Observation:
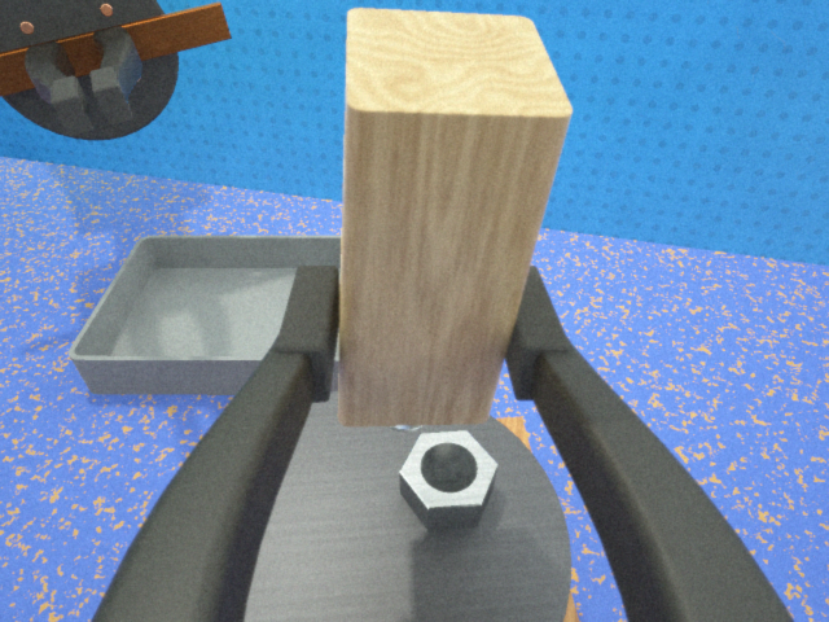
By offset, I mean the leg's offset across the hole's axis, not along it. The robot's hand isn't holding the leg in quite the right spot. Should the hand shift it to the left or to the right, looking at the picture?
It should shift it to the right.

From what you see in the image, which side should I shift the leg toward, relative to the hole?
The right

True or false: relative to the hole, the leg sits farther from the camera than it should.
False

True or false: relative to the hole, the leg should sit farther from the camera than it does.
True

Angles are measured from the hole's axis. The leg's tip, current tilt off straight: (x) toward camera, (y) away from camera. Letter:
y

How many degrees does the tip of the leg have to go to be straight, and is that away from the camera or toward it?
8°, toward the camera

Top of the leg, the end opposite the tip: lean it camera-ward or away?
Away

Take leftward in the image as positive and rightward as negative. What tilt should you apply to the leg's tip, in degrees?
-5°

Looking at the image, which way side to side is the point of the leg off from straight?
Left
